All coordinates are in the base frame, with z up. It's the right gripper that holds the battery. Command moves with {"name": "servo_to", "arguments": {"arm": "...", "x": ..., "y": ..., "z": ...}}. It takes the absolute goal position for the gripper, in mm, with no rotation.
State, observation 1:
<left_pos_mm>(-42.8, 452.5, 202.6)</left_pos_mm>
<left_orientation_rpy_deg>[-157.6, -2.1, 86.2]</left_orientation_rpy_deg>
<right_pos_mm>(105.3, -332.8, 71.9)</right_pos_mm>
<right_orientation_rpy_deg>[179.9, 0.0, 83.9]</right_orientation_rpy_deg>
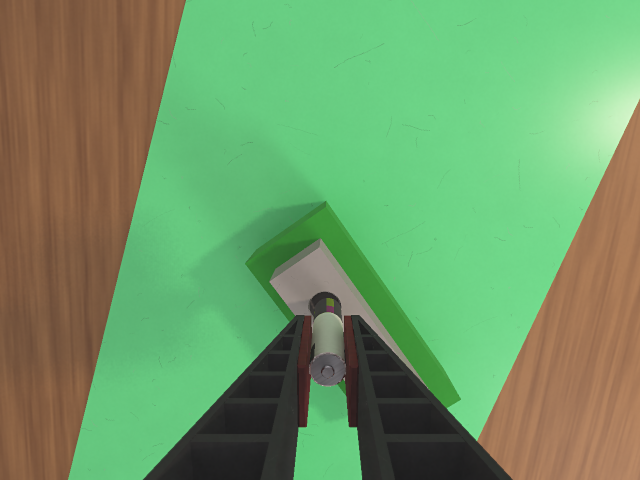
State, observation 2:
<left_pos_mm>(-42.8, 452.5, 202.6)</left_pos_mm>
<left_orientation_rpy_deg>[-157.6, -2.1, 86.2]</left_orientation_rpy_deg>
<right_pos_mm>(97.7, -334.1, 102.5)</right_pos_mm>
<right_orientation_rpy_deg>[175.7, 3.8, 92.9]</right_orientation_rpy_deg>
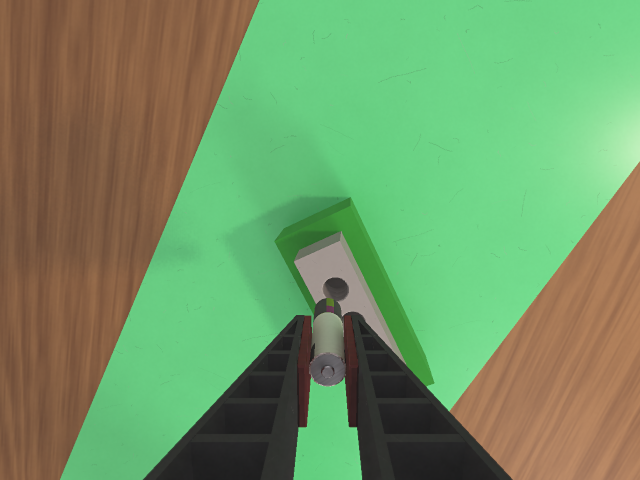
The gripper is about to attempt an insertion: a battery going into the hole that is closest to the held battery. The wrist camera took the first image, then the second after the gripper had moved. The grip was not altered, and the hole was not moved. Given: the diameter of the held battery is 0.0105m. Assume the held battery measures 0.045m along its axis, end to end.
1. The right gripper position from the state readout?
(97.7, -334.1, 102.5)
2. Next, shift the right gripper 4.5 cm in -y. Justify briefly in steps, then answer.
Now at (97.7, -334.1, 102.5)
Move by (0.0, -45.0, 0.0)
x: 97.7 + 0.0 = 97.7
y: -334.1 - 45.0 = -379.1
z: 102.5 + 0.0 = 102.5
Final answer: {"name": "servo_to", "arguments": {"arm": "right", "x": 97.7, "y": -379.1, "z": 102.5}}
